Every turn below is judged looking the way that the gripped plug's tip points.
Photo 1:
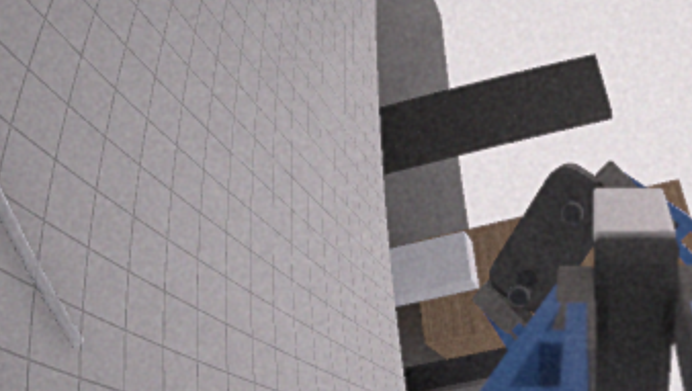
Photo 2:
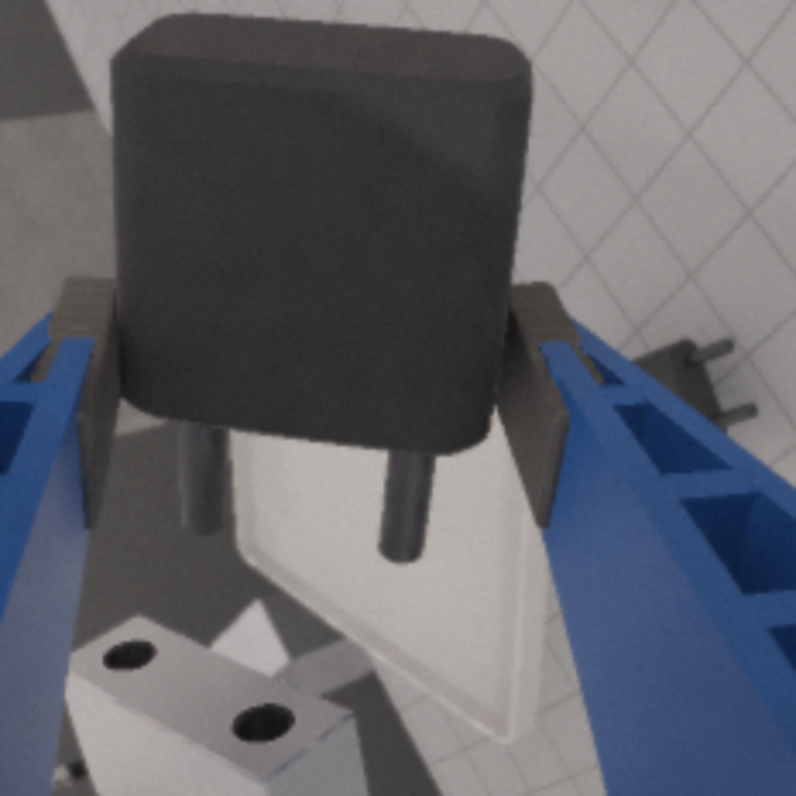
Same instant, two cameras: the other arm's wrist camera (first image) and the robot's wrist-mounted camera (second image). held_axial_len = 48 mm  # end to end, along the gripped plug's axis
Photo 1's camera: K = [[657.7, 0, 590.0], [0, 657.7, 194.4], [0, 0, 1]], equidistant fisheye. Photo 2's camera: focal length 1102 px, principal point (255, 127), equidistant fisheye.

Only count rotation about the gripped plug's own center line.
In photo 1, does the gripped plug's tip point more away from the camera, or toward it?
toward

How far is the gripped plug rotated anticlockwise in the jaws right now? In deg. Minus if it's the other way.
-13

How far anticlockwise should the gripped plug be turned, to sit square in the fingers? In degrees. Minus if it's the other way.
13
